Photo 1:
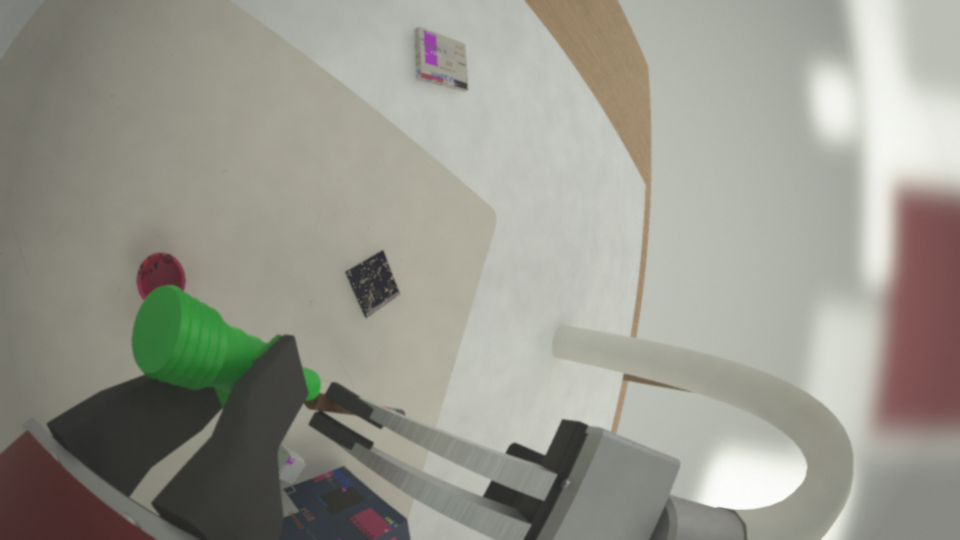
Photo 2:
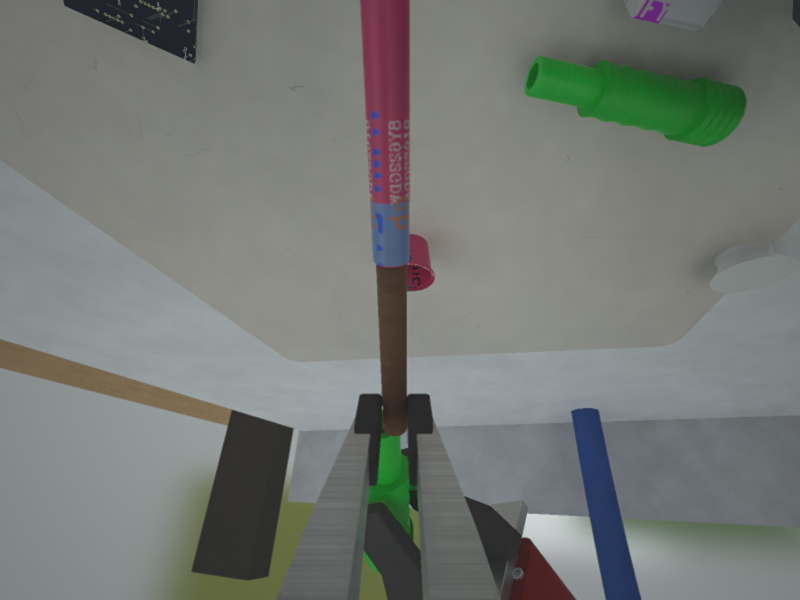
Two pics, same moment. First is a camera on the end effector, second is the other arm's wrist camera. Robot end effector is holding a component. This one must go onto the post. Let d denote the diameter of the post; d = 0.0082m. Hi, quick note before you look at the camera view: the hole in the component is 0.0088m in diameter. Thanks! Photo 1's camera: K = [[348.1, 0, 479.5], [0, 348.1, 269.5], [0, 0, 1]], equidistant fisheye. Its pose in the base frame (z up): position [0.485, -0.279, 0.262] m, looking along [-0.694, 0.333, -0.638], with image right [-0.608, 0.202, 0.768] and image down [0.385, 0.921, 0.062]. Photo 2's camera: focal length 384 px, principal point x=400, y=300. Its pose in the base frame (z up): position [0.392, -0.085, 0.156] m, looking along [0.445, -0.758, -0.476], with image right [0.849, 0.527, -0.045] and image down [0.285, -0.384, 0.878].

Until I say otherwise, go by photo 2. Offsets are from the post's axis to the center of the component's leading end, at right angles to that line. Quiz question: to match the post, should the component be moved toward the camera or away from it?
Toward it
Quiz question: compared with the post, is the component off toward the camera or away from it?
Away from it
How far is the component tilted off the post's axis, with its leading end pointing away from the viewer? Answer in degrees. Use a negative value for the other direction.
-1
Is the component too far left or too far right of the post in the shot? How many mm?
Left, 4.8 mm
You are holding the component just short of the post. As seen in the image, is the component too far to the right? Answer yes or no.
No
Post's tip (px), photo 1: x=311, y=400
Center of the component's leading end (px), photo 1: x=307, y=384
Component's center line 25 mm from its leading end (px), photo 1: x=275, y=374
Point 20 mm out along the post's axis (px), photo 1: x=286, y=394
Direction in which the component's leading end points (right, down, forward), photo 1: [0.03, 0.42, 0.91]
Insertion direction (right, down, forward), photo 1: [0.01, 0.42, 0.91]
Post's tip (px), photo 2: x=395, y=428
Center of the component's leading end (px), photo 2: x=381, y=423
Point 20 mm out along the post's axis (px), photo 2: x=396, y=467
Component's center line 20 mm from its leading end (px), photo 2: x=383, y=461
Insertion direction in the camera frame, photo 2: [-0.01, -0.88, -0.48]
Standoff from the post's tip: 1.8 mm
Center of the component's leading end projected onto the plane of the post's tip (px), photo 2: x=381, y=419
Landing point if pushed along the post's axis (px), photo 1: x=309, y=385
